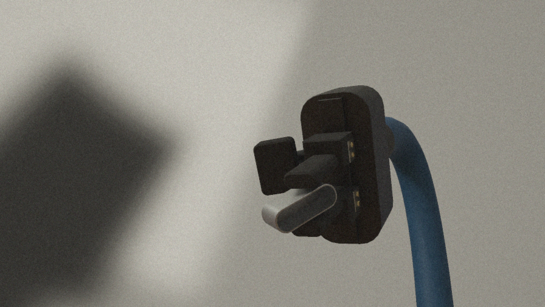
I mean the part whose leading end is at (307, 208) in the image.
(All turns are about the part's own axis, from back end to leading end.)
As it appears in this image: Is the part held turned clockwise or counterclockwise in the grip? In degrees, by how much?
16 deg counterclockwise
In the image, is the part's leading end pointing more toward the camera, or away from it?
toward
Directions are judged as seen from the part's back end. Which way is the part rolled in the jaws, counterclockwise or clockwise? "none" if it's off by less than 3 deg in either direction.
clockwise
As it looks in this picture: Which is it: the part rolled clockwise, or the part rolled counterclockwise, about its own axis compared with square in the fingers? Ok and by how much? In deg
16 deg counterclockwise
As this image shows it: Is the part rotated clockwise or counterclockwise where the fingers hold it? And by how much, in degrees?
16 deg counterclockwise
